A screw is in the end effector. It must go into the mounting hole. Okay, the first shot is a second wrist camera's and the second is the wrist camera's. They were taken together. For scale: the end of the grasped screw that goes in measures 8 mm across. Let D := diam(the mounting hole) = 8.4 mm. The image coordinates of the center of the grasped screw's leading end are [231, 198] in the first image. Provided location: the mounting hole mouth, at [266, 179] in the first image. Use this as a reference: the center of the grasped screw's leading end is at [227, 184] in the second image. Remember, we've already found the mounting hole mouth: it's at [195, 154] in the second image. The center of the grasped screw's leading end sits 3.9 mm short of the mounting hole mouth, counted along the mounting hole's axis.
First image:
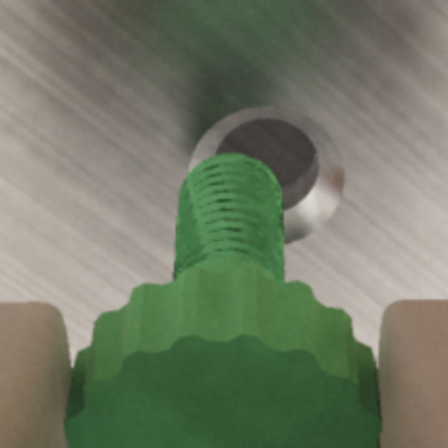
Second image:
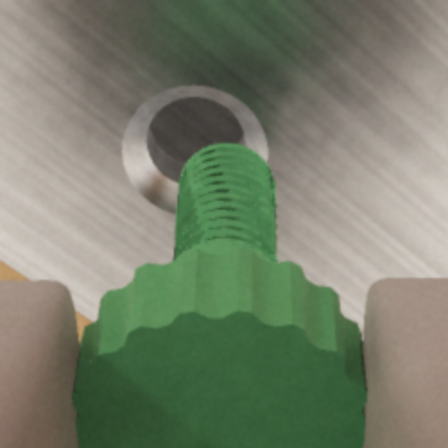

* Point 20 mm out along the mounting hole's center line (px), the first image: [268, 329]
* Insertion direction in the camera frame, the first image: [0.00, -0.68, 0.73]
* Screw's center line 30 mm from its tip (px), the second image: [221, 427]
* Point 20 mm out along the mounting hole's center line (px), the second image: [186, 292]
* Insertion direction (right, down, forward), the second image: [0.00, -0.68, 0.73]
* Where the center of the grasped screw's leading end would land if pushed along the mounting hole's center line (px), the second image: [227, 160]
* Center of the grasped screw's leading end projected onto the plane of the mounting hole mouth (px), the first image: [231, 172]
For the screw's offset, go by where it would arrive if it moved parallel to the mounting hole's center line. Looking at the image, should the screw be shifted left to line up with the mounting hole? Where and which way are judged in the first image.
No
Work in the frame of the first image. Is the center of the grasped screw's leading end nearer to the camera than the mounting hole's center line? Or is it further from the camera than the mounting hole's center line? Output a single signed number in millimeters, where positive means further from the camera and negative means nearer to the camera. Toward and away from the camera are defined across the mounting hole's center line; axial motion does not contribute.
-0.6
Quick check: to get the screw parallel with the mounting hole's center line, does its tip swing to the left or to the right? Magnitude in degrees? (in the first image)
0°
